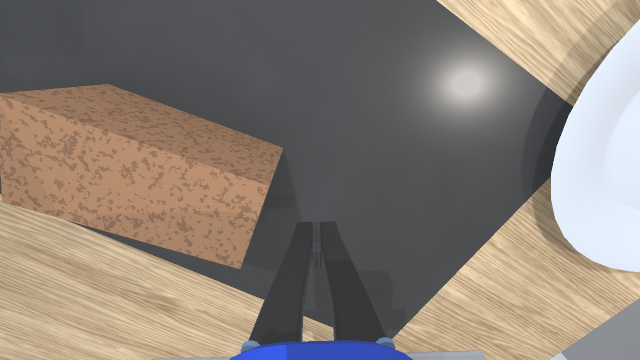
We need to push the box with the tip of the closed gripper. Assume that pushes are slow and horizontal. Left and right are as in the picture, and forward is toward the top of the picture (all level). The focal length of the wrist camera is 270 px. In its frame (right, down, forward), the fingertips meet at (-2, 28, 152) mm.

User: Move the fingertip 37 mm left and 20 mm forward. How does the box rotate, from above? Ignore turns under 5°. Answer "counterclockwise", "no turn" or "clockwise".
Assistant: no turn

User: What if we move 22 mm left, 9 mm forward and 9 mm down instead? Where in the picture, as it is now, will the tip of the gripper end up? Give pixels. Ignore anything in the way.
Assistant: (277, 207)

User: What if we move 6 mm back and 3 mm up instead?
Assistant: (316, 242)

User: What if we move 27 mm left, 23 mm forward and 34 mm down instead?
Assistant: (273, 170)
